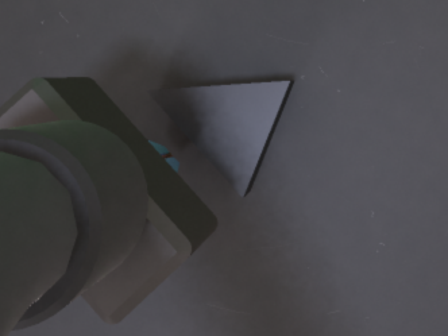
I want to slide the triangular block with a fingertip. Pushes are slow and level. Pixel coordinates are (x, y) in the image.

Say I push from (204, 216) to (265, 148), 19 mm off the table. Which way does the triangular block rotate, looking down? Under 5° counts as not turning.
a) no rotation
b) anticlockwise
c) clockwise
b
